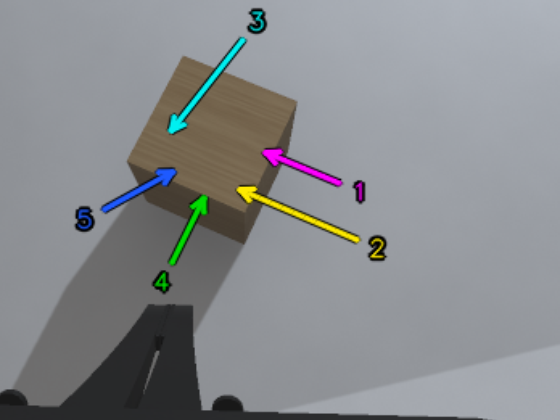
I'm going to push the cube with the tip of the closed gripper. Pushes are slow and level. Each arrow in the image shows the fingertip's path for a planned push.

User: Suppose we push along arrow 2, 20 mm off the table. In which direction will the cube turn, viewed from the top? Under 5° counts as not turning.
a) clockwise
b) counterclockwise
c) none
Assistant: a
